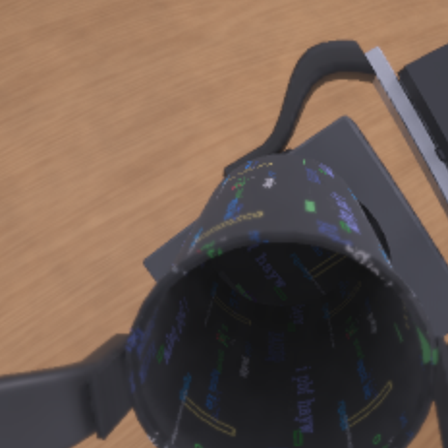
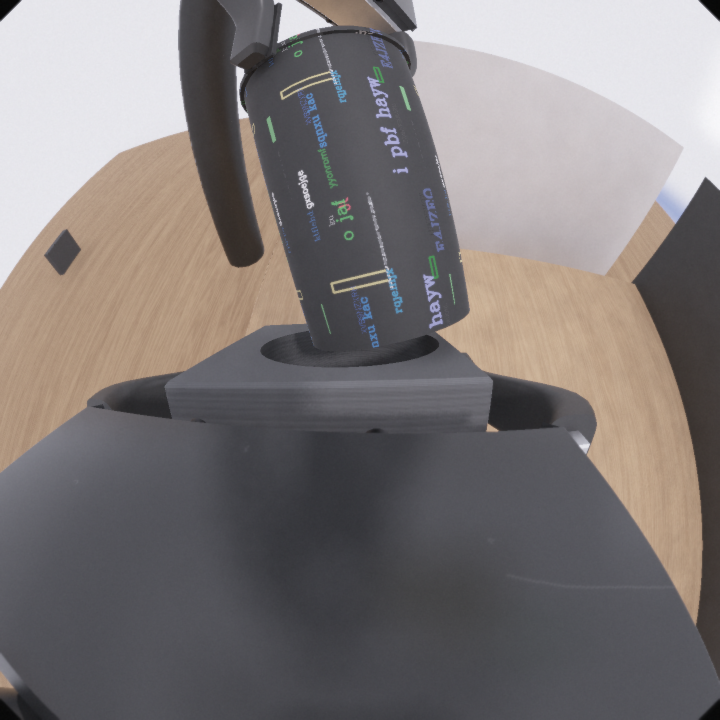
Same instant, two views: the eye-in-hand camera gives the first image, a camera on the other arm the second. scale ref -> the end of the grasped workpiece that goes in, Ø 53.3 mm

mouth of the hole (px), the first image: [301, 270]
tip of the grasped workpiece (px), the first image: [282, 234]
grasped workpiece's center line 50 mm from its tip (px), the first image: [282, 296]
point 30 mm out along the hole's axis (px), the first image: [287, 292]
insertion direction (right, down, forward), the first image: [0.12, -0.32, 0.94]
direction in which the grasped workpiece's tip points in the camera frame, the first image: [-0.04, -0.47, 0.88]
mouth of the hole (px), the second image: [349, 341]
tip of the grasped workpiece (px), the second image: [390, 322]
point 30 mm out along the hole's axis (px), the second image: [346, 255]
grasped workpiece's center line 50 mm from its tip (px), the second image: [353, 177]
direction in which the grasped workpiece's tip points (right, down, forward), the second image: [0.24, 0.92, 0.29]
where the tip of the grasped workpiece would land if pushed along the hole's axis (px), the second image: [390, 342]
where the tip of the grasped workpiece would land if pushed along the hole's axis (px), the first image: [286, 230]

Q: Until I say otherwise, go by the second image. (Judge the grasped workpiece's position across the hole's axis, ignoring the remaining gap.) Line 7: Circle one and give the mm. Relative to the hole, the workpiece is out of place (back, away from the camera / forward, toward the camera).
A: Forward, toward the camera, 3.4 mm

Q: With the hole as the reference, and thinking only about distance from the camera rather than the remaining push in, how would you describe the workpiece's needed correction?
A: Further from the camera

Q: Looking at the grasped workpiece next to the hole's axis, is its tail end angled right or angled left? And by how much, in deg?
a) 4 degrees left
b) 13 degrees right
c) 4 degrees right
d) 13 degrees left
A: d

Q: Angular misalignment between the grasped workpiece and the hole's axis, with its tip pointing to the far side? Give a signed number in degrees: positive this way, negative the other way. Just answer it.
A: 2

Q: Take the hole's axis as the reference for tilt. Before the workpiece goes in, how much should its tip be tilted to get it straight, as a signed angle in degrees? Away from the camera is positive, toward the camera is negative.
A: -2°

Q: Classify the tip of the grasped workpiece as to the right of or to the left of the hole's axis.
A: right

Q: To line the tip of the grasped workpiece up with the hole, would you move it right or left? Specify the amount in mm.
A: left, 14.2 mm
